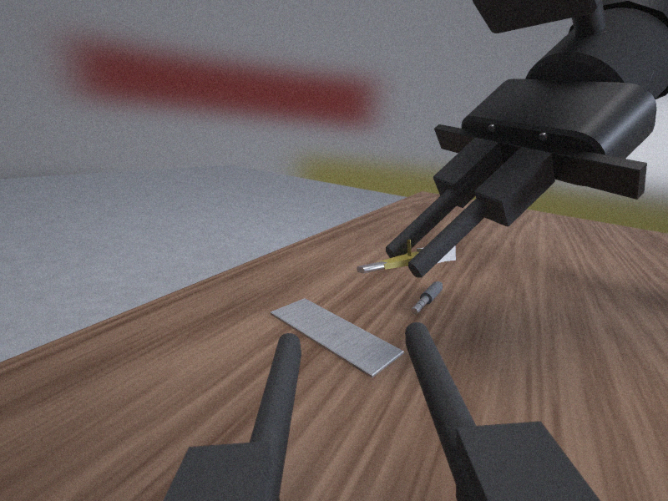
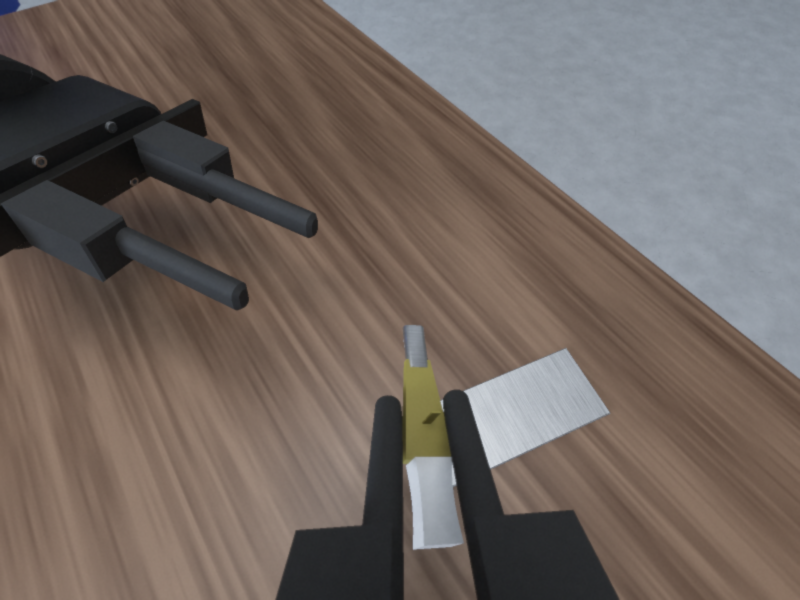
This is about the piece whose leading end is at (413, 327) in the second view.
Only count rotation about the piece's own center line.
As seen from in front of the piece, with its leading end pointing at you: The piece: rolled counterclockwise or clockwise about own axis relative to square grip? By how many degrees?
Counterclockwise, 19°
